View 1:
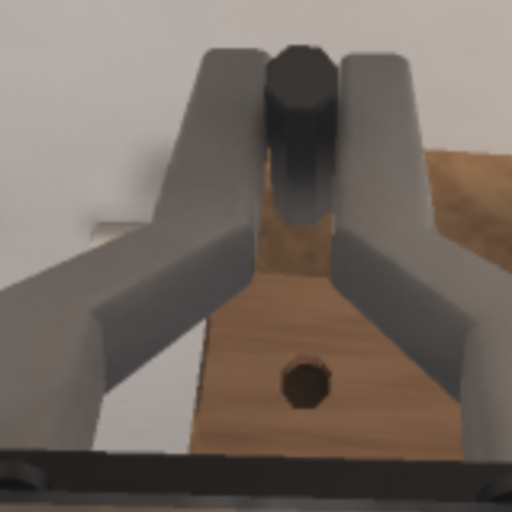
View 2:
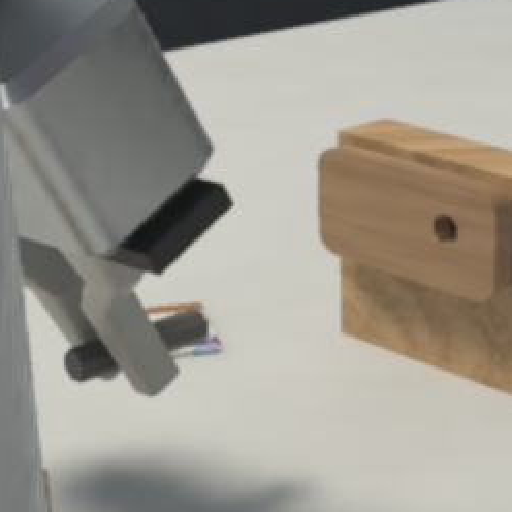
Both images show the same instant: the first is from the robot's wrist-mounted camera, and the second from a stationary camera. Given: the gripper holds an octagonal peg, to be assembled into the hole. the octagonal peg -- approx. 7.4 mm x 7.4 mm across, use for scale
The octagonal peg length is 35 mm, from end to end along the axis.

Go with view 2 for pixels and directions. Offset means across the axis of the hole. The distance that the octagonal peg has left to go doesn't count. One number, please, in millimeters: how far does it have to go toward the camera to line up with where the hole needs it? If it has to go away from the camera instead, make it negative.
+1.4 mm
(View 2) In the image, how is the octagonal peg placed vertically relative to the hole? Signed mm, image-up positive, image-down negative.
-3.1 mm
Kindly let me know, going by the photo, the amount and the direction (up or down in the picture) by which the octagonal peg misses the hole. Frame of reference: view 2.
Down, 3.1 mm
